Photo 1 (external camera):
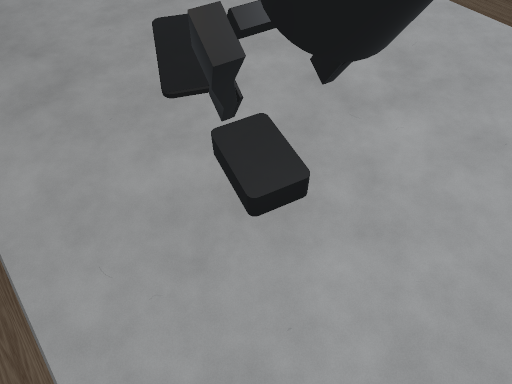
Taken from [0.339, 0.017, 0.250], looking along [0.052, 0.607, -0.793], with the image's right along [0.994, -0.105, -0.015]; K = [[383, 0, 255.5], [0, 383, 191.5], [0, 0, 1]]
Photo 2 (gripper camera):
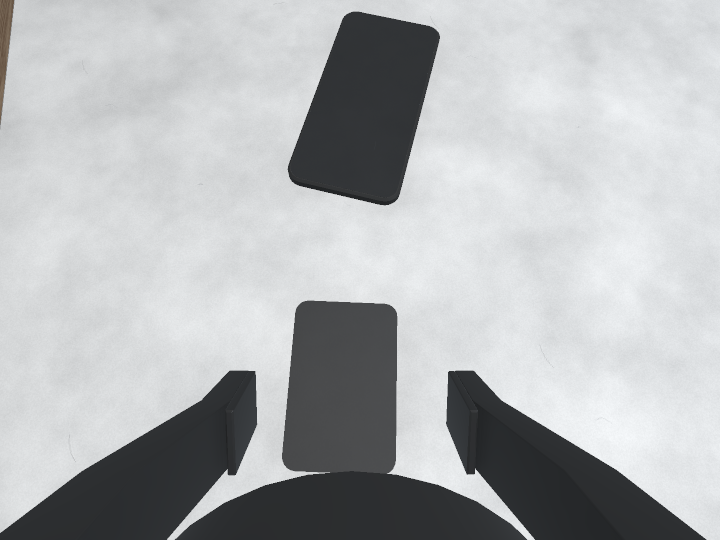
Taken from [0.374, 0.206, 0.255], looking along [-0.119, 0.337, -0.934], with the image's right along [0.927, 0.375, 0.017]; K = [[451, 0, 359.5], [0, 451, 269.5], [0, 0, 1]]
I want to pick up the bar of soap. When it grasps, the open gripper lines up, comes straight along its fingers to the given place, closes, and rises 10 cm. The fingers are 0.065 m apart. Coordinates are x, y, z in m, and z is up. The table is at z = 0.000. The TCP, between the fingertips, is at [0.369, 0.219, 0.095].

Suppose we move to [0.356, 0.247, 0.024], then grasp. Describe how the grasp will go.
It's held firmly, and lifts cleanly.

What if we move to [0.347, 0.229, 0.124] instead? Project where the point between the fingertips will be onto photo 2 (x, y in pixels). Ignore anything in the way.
[296, 329]

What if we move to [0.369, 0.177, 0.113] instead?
[293, 539]

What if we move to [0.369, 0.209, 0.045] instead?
[342, 431]

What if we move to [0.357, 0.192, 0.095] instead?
[287, 462]

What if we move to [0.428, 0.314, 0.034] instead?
[524, 278]

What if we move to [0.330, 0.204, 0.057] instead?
[252, 405]

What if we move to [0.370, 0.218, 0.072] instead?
[353, 406]

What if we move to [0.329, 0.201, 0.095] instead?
[221, 404]
